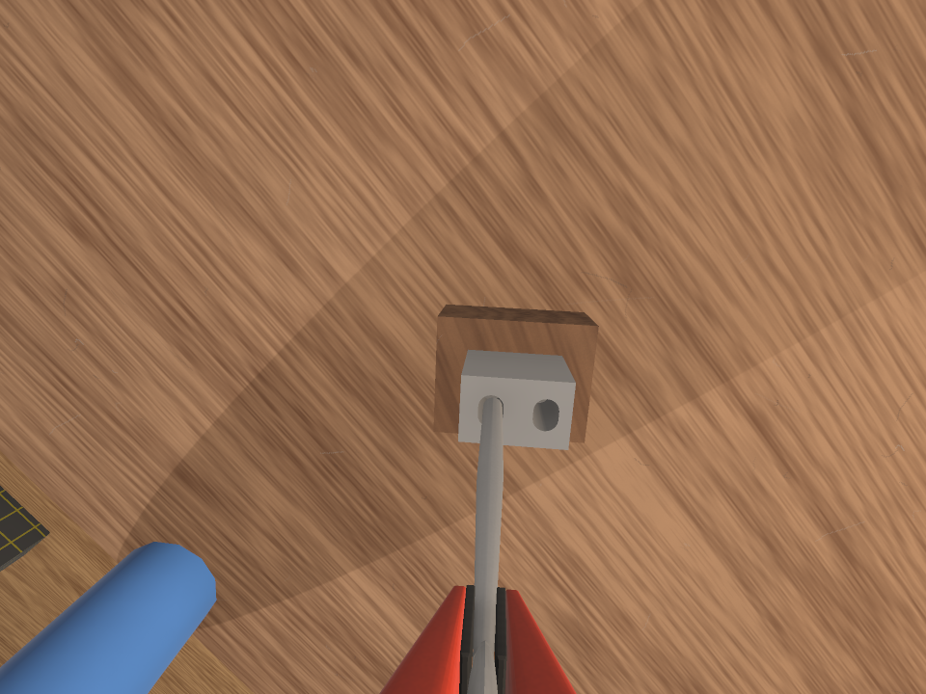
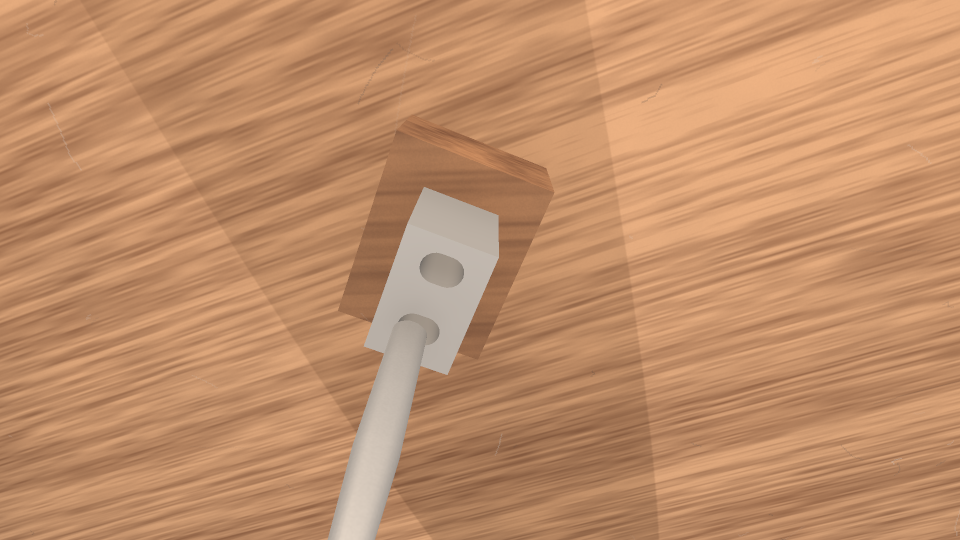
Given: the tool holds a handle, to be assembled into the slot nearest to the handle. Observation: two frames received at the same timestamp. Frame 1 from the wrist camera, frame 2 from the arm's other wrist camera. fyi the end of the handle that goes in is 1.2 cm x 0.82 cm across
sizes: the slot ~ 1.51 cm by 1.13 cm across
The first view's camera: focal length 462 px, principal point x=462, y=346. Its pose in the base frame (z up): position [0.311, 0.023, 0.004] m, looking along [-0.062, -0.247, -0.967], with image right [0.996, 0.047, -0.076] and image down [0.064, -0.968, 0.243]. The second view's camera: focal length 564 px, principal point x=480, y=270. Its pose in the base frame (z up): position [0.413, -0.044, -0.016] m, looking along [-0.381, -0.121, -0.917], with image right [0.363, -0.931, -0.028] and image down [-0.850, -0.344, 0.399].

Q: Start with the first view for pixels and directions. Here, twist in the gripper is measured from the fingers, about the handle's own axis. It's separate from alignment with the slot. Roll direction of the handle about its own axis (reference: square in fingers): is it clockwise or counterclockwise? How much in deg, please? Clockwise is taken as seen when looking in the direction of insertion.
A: clockwise, 1°
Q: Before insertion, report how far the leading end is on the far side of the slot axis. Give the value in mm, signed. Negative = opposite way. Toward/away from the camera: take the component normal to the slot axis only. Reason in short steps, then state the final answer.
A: The first view: leading end at x=492, y=407, slot at x=490, y=411
The second view: leading end at x=411, y=327, slot at x=418, y=329
Let g be the gap along the axis, d the offset away from the first view's camera, and s the offset to the right in the first view
s ≈ 0.8 mm
In the first view it looks -1.8 mm out along the axis: 0.38 g + 0.93 d = -1.8
In the second view it looks -0.1 mm out along the axis: 0.51 g + 0.07 d - 0.86 s = -0.1
Solving: g = 1.5 mm, d = -2.5 mm
So: -2.5
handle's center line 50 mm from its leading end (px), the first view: x=490, y=462
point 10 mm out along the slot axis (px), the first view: x=490, y=420
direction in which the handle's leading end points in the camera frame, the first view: [0.08, -0.24, 0.97]
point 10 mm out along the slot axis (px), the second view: x=414, y=344
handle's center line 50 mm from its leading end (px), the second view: x=385, y=420
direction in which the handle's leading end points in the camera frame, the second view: [0.03, -0.40, 0.92]
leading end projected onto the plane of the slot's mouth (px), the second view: x=412, y=325
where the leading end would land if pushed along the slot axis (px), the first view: x=492, y=406
